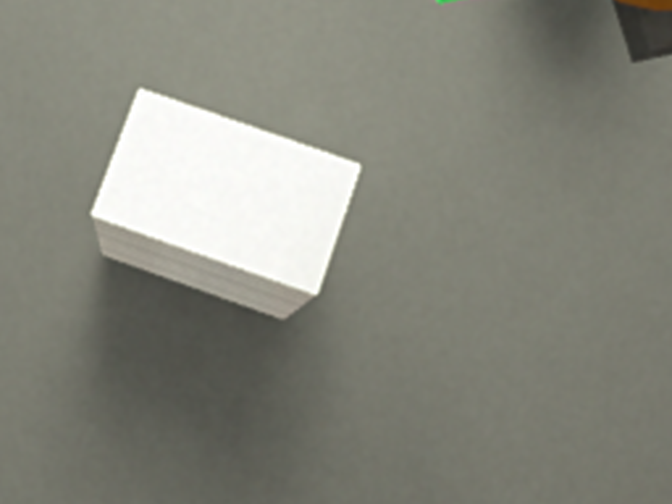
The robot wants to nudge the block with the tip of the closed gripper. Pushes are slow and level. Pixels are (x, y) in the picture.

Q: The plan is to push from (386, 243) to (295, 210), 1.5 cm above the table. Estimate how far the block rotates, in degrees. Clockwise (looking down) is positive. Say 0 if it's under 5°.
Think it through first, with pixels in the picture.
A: In the picture, it goes mostly left.
The center of mass is at (218, 214). Projected to the push's height, it's at (214, 226).
The push's line passes above the center of mass.
Pushing left, above the center of mass, turns it counterclockwise.
Answer: -20
